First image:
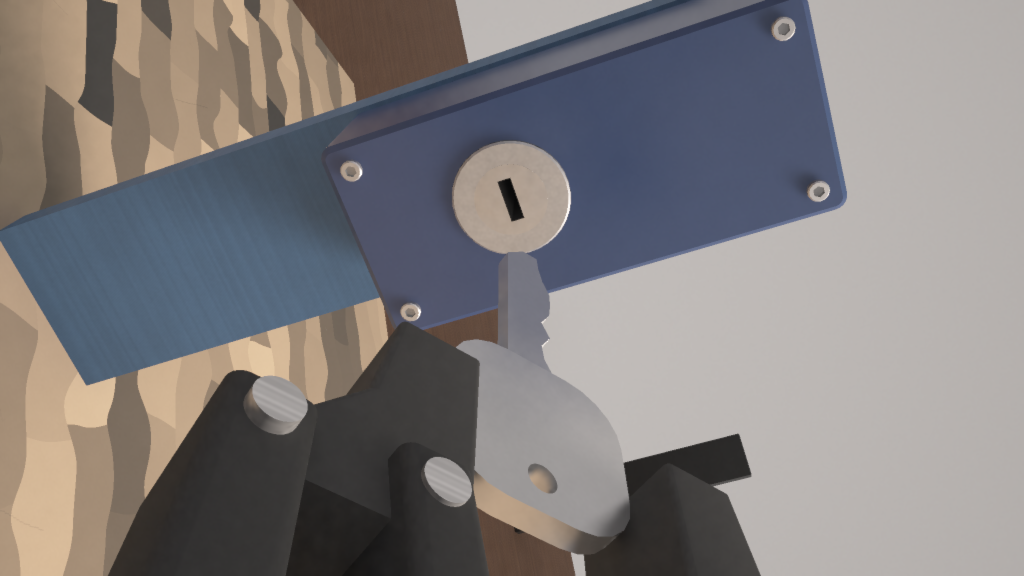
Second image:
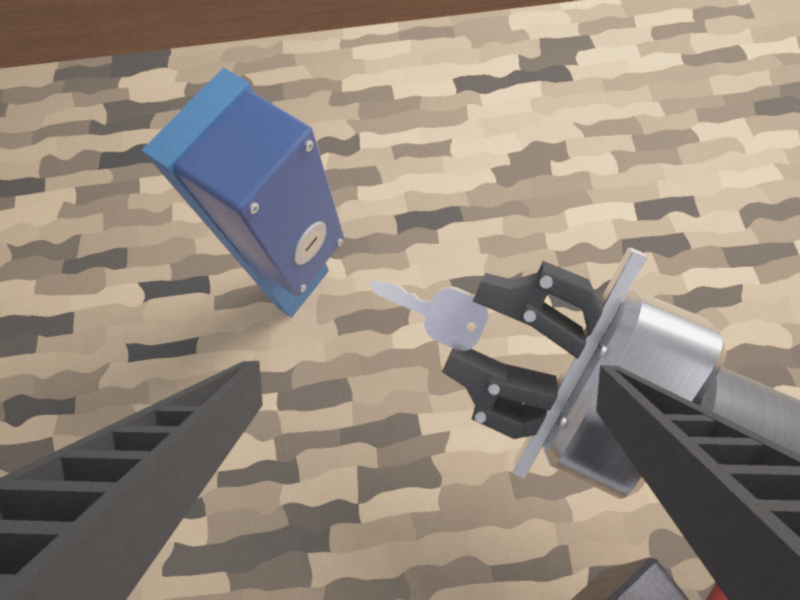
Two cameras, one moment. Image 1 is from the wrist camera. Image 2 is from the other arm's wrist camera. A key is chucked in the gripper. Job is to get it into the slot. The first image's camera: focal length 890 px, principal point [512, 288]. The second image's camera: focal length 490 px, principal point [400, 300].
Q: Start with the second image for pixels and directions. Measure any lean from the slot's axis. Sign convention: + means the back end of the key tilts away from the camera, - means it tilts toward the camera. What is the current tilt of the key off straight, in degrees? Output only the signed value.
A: +3
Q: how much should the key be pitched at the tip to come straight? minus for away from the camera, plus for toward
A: -3°
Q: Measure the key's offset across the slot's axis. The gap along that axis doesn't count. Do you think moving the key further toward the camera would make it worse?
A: Yes
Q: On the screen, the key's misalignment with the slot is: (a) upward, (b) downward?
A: (a) upward
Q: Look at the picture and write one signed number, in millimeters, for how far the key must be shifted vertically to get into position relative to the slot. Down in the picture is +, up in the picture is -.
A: +1 mm
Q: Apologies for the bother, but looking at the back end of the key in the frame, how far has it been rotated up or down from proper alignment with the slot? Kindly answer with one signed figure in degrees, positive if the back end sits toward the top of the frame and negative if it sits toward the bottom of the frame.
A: +9°
